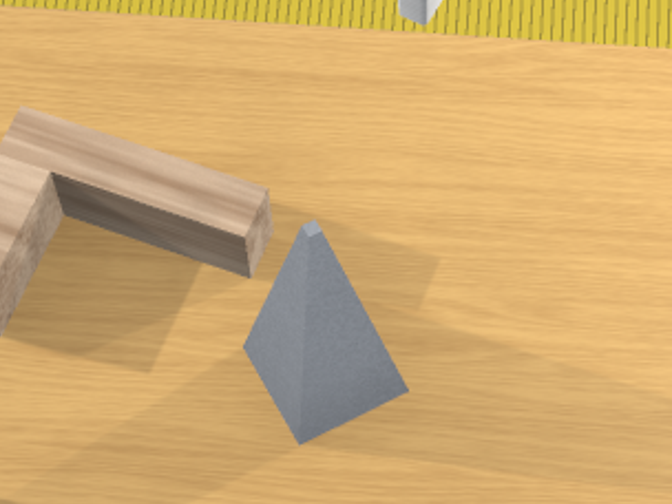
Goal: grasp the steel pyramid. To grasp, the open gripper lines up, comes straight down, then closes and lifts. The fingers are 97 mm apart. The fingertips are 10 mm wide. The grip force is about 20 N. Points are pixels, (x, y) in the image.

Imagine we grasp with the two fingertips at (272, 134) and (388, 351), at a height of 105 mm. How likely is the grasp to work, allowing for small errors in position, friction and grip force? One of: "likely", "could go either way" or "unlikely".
could go either way
